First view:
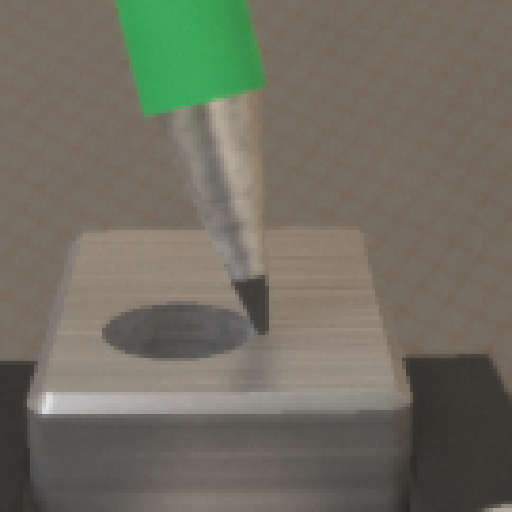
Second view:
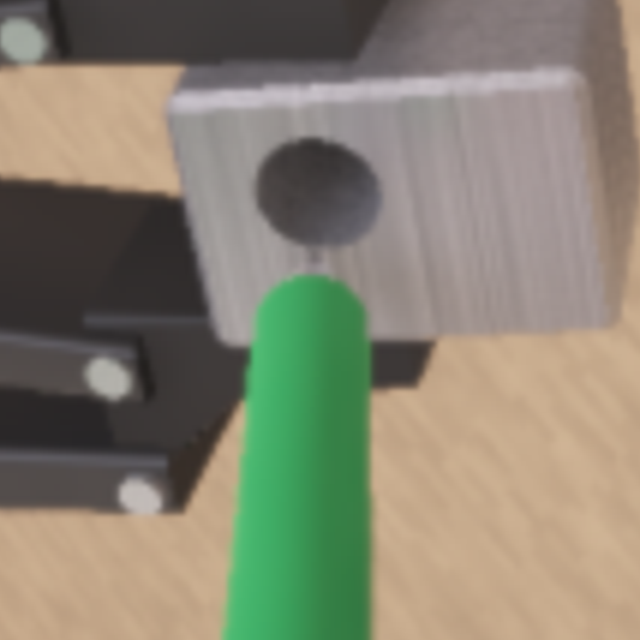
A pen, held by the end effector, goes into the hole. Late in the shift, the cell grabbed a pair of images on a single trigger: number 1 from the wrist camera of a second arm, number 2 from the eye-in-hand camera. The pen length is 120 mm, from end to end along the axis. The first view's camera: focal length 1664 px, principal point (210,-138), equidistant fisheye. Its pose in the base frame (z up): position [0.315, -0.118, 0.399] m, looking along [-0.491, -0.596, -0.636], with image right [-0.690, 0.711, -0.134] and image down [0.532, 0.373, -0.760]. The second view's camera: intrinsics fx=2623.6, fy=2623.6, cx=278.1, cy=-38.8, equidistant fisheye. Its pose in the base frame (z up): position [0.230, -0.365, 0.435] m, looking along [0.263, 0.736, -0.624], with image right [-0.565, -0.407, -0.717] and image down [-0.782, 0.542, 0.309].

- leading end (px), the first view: (263,333)
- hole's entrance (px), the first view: (178,330)
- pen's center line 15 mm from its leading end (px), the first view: (217,147)
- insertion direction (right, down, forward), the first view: [0.02, 0.99, 0.11]
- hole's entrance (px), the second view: (317,194)
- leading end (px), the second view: (314,258)
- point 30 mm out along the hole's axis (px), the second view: (248,386)
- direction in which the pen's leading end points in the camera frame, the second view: [0.03, -0.21, 0.98]
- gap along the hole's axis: 0.3 mm
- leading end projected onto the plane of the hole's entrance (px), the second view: (315,256)
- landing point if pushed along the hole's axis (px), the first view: (263,336)
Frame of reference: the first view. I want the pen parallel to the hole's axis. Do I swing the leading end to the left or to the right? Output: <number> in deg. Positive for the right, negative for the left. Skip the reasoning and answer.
-13
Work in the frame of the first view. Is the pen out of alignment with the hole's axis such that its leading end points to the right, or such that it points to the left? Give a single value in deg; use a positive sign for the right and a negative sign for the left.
13
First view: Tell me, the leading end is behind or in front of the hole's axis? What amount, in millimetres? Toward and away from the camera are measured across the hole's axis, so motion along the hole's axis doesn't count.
1.6 mm in front
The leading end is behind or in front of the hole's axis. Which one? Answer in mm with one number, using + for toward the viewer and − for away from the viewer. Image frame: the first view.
1.6
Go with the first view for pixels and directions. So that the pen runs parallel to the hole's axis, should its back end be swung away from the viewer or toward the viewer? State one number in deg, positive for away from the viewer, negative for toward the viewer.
-13
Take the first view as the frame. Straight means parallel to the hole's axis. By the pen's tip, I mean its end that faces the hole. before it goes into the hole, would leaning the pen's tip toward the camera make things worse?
yes
